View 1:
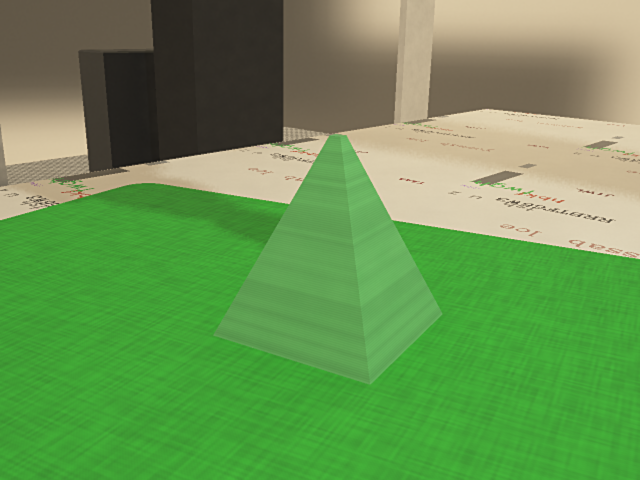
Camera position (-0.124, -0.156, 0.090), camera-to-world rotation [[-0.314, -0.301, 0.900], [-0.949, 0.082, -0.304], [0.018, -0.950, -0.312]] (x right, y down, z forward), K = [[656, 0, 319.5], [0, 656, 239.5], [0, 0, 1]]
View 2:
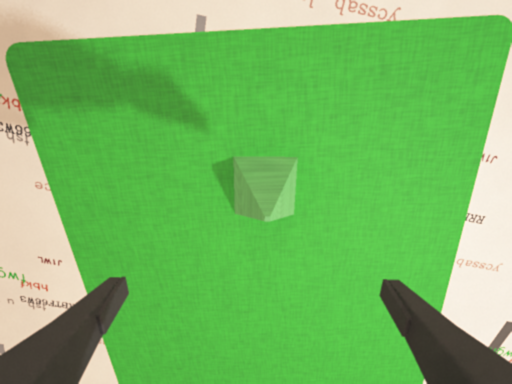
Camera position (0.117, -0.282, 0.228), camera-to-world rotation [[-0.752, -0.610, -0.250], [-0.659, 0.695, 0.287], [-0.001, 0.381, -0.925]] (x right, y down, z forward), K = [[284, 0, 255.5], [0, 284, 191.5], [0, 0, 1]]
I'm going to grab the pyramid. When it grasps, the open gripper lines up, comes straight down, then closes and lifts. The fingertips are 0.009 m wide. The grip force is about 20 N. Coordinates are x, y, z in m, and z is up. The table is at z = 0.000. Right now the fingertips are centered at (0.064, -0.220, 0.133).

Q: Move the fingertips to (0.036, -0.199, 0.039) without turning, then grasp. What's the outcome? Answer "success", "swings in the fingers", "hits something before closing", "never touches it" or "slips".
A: never touches it

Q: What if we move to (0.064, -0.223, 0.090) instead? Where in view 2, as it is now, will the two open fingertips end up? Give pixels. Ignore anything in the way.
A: (163, 228) and (353, 230)

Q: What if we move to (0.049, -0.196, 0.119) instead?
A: (140, 311) and (351, 313)

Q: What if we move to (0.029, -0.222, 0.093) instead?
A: (210, 267) and (393, 268)

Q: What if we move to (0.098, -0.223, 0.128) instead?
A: (64, 229) and (327, 231)

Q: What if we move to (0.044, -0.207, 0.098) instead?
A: (172, 274) and (360, 276)
